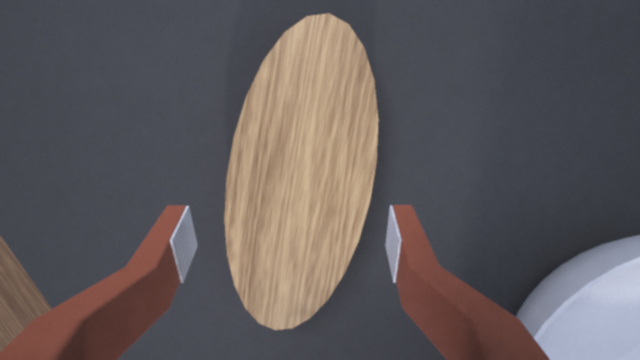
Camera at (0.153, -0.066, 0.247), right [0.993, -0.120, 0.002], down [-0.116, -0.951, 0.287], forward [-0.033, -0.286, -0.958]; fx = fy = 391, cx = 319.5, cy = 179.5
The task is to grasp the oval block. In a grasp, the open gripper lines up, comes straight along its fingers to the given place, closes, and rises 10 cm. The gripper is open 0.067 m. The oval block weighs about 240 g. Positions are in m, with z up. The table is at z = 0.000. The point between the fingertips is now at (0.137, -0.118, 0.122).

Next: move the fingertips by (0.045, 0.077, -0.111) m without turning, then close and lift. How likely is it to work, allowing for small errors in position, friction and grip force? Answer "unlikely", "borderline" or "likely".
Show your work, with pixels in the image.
Open fingertips: (304, 10) and (425, 10)
Their height above the table: 0.011 m
Way in: a finger hits the oval block at (302, 35).
Answer: unlikely

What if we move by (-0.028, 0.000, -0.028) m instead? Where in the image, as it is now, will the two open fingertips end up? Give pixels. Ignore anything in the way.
(148, 207) and (309, 206)

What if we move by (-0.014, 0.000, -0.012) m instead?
(166, 218) and (345, 217)

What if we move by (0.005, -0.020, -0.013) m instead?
(227, 258) and (399, 258)

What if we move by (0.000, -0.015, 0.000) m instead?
(202, 265) and (390, 265)

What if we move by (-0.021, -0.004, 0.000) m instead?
(135, 244) and (327, 243)

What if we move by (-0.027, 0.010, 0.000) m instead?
(109, 207) and (306, 206)

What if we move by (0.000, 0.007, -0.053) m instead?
(224, 166) and (367, 166)

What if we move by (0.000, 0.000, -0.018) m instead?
(208, 208) and (379, 207)
